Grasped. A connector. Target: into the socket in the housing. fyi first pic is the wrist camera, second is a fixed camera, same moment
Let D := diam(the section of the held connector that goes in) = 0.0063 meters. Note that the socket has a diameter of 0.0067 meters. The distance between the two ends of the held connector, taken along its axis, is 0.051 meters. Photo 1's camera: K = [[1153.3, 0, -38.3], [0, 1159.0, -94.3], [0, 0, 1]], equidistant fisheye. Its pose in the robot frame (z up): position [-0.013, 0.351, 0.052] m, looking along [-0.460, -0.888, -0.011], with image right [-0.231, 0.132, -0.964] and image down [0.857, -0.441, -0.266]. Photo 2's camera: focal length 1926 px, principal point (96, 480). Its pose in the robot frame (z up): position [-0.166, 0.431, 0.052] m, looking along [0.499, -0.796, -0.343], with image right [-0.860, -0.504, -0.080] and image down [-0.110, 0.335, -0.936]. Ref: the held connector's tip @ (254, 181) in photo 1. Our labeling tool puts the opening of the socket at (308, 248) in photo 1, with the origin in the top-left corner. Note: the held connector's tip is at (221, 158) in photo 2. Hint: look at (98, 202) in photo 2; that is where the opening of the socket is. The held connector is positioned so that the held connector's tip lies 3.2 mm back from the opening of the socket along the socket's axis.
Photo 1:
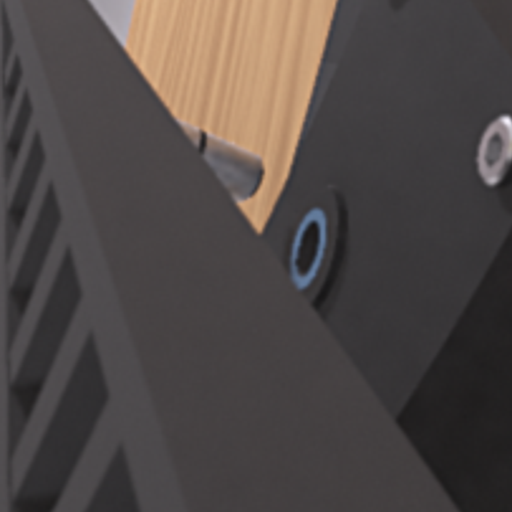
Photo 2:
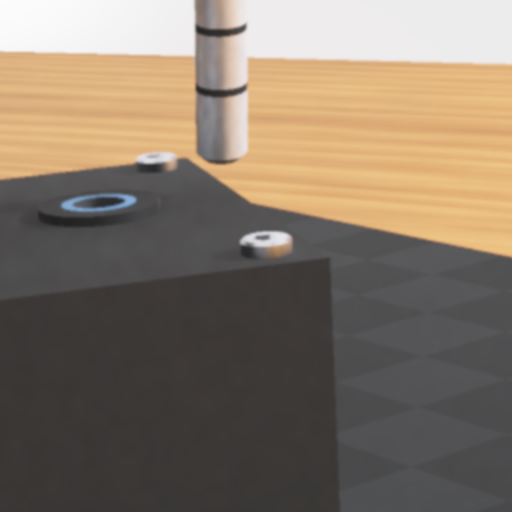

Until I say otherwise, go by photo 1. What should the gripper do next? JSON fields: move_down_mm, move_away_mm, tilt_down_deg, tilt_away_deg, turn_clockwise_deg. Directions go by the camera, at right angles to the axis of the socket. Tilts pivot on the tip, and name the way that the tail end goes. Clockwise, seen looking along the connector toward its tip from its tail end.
{"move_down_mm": 6.4, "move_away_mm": -15.5, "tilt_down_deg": 9, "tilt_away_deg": 6, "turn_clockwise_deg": 0}
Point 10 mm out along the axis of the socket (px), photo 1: (227, 230)
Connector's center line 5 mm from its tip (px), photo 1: (221, 166)
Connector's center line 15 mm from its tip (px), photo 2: (220, 41)
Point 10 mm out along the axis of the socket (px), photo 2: (92, 121)
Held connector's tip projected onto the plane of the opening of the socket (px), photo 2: (222, 183)
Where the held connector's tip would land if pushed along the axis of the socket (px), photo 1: (277, 186)
